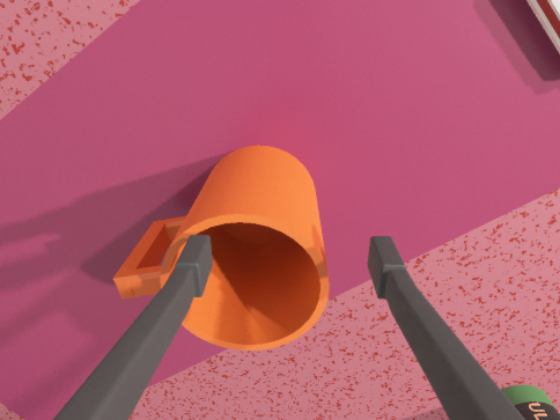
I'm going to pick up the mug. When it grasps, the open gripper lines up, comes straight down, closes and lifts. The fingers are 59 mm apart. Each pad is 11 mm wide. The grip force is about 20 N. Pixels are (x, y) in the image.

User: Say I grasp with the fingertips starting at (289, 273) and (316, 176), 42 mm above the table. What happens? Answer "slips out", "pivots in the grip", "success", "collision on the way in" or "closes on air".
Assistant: collision on the way in
